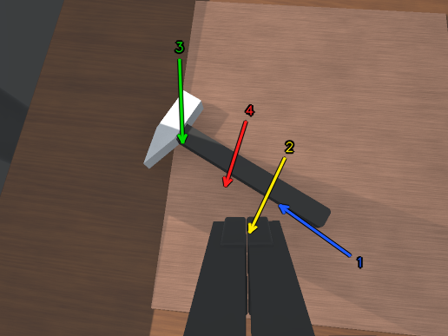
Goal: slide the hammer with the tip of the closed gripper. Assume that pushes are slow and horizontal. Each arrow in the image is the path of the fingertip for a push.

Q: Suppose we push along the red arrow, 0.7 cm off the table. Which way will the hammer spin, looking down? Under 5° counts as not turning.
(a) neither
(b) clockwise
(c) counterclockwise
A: b
